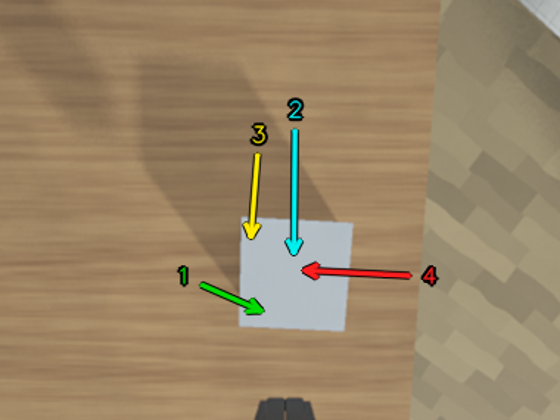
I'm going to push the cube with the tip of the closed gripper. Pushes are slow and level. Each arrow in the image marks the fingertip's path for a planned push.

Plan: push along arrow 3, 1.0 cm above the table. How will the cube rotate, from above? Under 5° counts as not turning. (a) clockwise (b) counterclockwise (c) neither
b
